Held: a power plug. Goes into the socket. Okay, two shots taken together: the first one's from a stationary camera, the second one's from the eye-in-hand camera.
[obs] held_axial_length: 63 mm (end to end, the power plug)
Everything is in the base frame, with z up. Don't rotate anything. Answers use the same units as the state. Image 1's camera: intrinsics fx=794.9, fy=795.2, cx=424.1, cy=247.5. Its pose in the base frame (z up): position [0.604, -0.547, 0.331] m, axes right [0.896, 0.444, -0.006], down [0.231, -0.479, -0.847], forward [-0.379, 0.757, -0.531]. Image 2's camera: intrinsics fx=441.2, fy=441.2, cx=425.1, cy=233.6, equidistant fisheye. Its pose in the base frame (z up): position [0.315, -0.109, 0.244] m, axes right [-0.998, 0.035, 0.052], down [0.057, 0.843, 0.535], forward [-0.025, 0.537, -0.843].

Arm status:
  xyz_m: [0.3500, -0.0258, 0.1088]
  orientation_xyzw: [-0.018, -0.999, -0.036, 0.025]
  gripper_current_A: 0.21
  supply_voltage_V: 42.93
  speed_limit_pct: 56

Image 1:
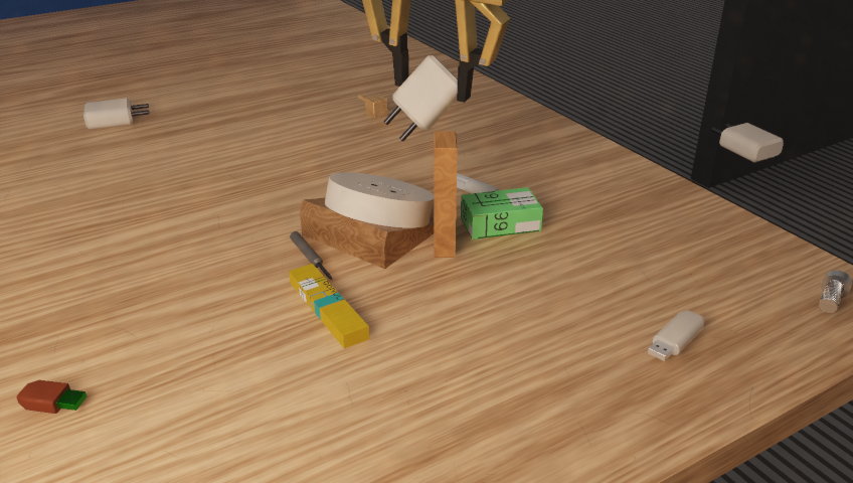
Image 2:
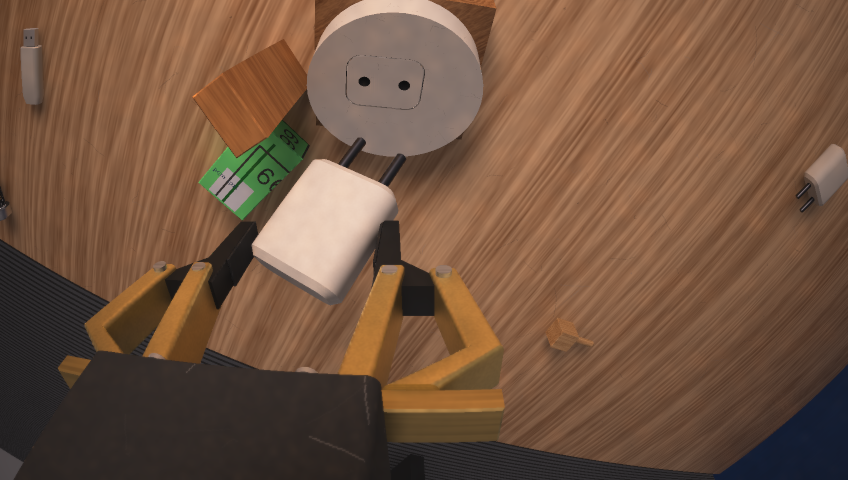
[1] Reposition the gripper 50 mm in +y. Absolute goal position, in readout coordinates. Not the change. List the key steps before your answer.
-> Now at [0.3500, -0.0258, 0.1088]
Move by [0.0000, 0.0500, 0.0000]
x: 0.3500 + 0.0000 = 0.3500
y: -0.0258 + 0.0500 = 0.0242
z: 0.1088 + 0.0000 = 0.1088
=> [0.3500, 0.0242, 0.1088]

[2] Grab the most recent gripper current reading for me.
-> 0.21 A
